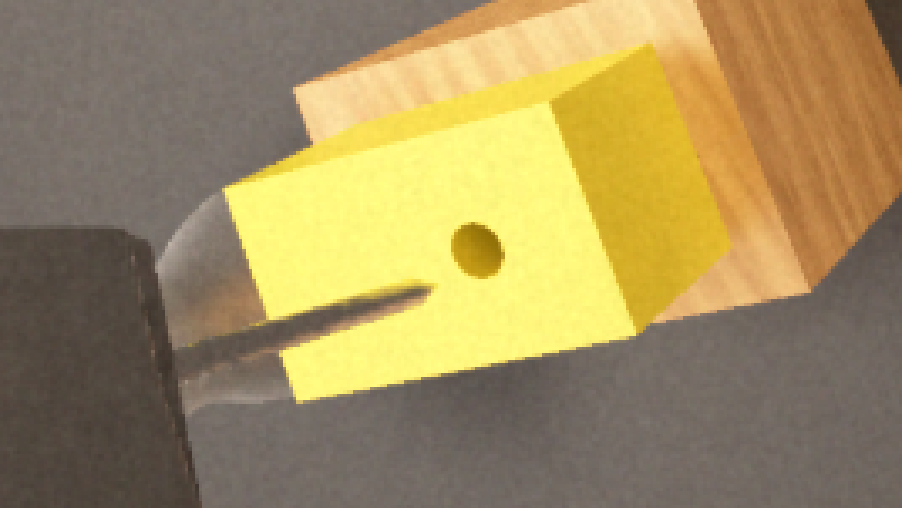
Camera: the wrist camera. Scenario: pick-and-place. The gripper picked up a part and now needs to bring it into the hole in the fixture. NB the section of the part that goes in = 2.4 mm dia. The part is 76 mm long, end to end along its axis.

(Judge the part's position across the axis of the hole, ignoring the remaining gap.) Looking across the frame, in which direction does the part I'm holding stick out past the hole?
To the right.

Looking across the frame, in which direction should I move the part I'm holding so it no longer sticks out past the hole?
To the left.

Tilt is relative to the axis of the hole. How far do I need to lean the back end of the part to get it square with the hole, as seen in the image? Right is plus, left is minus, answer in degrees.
9.9°

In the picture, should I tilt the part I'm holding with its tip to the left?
Yes

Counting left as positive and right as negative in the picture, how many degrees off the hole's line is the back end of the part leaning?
9.9°

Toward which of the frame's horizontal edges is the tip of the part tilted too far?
Toward the bottom edge

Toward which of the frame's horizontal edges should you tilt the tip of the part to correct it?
Toward the top edge

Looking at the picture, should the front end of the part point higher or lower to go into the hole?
higher

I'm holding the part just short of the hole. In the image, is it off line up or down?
up
